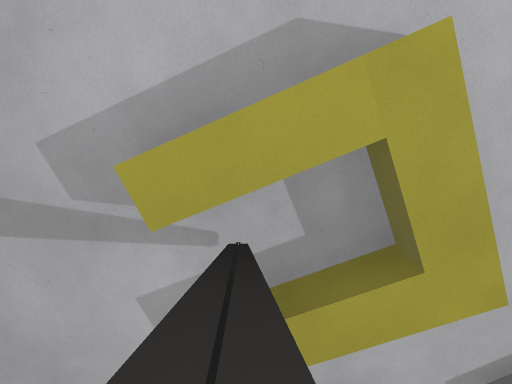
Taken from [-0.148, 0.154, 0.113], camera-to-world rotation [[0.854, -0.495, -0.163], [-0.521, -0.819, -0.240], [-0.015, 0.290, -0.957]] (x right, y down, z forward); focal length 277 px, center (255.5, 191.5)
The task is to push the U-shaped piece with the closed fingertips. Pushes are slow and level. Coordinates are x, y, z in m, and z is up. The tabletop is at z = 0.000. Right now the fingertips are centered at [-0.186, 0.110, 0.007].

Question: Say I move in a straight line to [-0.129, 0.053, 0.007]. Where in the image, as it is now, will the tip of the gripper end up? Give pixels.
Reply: [415, 289]

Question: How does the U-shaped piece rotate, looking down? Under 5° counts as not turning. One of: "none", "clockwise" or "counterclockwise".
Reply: counterclockwise
